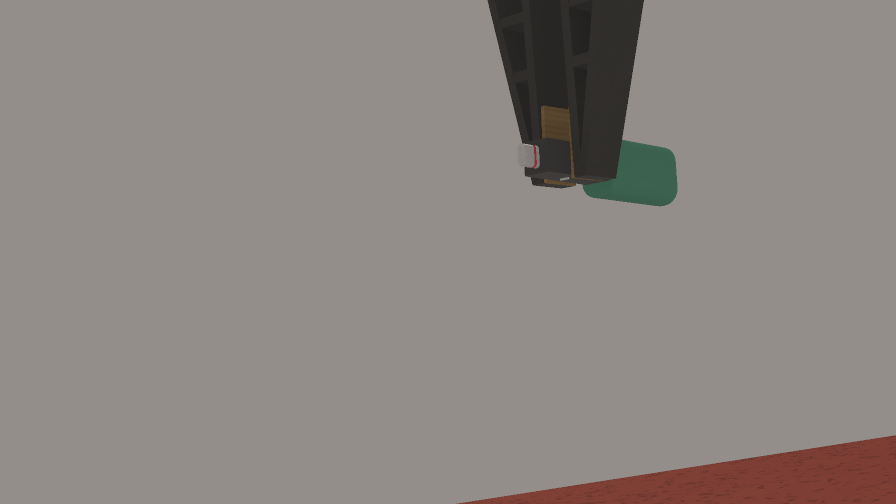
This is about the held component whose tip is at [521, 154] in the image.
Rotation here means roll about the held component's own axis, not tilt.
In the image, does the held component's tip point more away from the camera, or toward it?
Toward
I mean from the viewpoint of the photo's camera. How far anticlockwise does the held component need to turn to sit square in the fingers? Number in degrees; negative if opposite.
-2
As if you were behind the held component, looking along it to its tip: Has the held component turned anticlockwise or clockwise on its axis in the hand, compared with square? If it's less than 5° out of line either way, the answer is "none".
none
